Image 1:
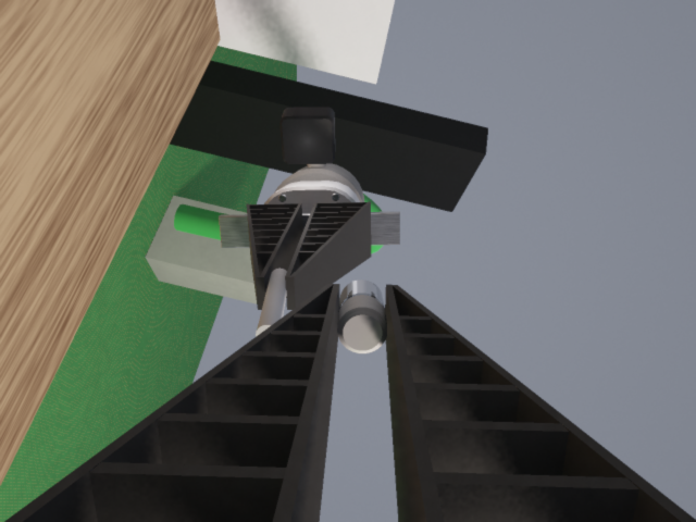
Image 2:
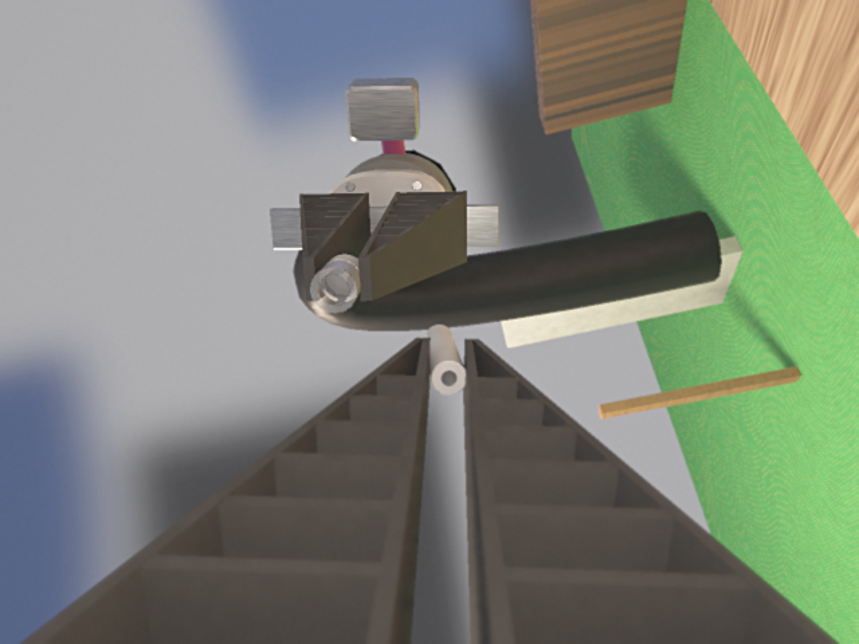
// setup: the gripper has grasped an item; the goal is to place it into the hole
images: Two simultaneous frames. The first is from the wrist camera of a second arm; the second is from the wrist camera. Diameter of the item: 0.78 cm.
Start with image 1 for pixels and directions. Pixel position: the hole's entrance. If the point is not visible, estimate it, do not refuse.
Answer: (361, 300)
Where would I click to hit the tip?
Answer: (267, 335)
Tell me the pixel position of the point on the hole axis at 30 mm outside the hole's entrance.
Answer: (360, 270)
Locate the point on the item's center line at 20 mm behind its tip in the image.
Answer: (273, 306)
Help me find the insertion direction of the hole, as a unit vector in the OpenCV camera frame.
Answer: [-0.01, 0.28, -0.96]
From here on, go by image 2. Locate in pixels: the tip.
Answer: (439, 337)
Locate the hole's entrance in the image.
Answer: (333, 290)
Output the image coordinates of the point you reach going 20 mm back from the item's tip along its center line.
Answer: (442, 352)
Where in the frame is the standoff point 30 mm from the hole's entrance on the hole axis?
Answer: (311, 318)
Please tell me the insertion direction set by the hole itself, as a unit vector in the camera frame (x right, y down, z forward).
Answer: [0.02, -0.27, 0.96]
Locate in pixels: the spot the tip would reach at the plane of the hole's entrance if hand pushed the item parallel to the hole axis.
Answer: (439, 334)
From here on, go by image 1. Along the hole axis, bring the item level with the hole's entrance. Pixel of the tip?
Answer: (266, 339)
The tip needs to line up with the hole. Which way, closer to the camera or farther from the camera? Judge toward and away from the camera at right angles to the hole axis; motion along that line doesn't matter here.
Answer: closer
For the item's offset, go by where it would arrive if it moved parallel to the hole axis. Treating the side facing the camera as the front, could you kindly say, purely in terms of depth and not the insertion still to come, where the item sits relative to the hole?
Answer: Behind it
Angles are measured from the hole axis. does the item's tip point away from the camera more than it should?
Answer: yes
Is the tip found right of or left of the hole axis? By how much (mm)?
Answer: 27.2 mm left
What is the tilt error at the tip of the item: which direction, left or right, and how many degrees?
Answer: Right, 4°
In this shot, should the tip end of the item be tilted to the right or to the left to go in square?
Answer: It should be tilted to the left.
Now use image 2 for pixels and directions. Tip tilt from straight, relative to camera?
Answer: 7° away from the camera.
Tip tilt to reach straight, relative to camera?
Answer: 7° toward the camera.
